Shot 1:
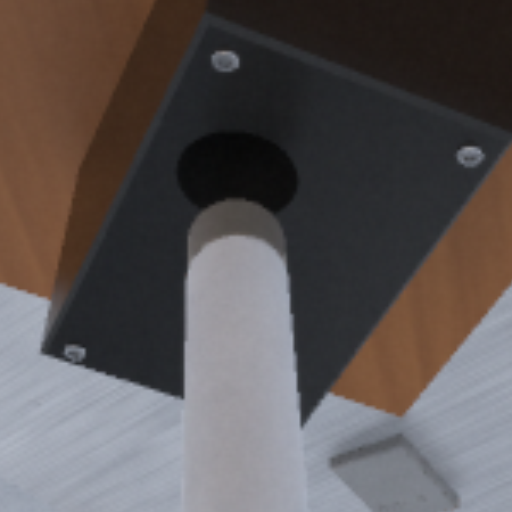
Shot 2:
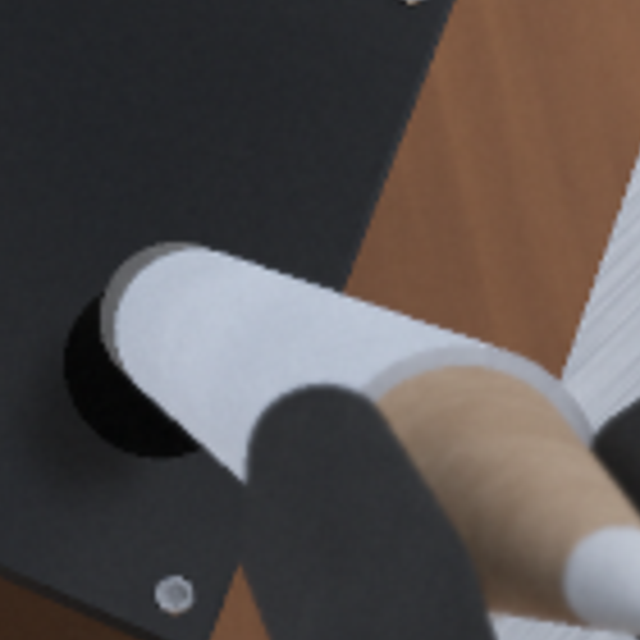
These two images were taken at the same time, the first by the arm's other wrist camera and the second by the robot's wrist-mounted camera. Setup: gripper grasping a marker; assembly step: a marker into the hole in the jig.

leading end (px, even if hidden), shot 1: [236, 241]
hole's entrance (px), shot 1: [237, 177]
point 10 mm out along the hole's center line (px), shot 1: [231, 222]
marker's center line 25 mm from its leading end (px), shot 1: [238, 316]
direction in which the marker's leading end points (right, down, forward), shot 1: [-0.05, -0.55, 0.83]
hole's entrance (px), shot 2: [154, 368]
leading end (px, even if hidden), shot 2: [174, 317]
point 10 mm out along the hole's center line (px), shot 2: [179, 344]
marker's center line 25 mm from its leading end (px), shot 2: [214, 340]
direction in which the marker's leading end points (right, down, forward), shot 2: [0.02, -0.11, 0.99]
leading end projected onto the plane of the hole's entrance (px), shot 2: [145, 347]
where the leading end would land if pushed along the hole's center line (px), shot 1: [243, 188]
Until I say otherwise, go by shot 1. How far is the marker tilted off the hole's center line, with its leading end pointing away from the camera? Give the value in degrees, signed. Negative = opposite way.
21
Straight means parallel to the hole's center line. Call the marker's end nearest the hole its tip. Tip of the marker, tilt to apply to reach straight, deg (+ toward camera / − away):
21°
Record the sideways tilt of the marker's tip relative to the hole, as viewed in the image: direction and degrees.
Left, 4°
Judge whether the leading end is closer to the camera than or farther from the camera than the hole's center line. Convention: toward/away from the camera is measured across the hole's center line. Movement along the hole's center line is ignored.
farther
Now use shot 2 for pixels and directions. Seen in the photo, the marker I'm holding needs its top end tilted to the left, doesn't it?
No
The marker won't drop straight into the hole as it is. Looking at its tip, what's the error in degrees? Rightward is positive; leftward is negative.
+6°
